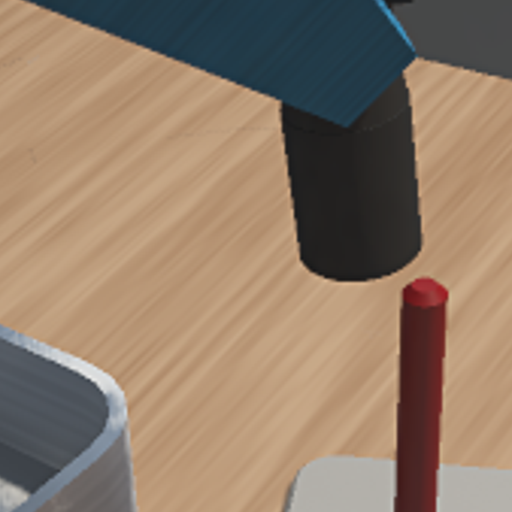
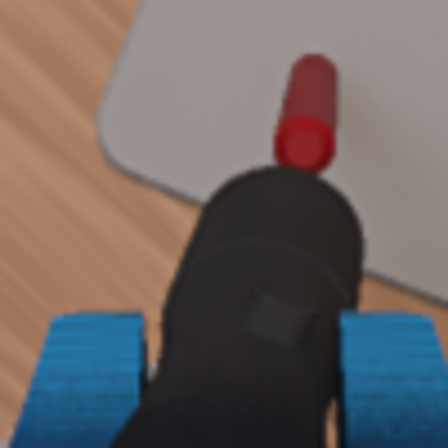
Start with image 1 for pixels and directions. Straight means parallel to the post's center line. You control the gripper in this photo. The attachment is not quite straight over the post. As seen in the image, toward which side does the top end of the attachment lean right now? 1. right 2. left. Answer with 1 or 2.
2

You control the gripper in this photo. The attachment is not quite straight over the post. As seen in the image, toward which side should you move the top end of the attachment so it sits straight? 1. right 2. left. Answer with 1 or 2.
1

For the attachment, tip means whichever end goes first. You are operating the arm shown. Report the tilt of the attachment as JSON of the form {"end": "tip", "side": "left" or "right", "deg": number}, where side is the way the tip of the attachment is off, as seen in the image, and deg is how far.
{"end": "tip", "side": "right", "deg": 6}

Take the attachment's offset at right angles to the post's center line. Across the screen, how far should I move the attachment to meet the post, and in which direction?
8.1 mm to the right
